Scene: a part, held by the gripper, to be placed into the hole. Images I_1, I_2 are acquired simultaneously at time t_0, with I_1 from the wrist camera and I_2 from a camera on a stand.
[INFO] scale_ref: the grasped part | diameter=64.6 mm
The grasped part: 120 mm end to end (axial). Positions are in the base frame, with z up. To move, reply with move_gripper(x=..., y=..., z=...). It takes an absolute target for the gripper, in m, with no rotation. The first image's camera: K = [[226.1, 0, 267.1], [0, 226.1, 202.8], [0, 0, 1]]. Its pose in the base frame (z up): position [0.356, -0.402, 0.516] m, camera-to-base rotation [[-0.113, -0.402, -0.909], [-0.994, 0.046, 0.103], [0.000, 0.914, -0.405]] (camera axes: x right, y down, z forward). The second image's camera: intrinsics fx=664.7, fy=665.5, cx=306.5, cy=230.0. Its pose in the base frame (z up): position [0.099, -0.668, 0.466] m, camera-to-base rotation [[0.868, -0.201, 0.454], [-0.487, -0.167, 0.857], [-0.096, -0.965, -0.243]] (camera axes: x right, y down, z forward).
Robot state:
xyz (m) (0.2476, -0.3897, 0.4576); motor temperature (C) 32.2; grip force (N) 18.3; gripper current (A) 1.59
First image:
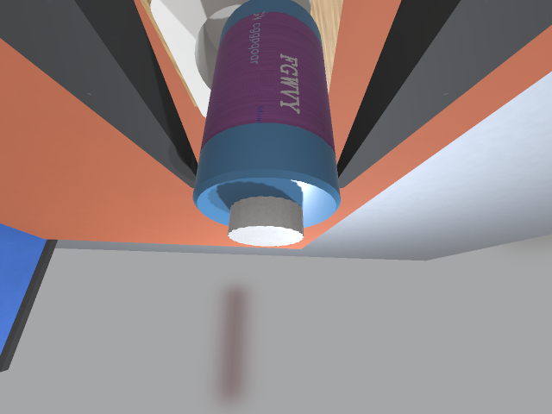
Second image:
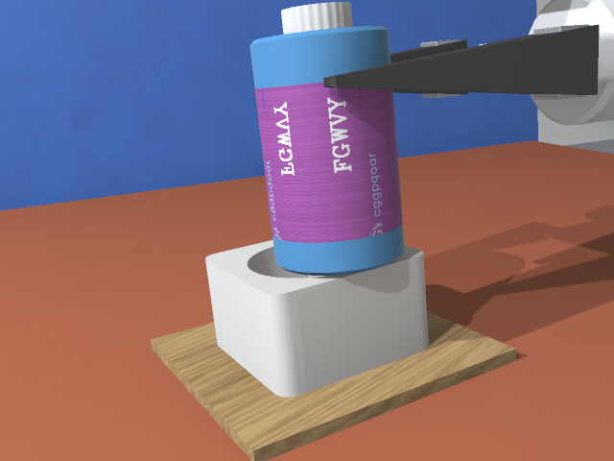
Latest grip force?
18.3 N
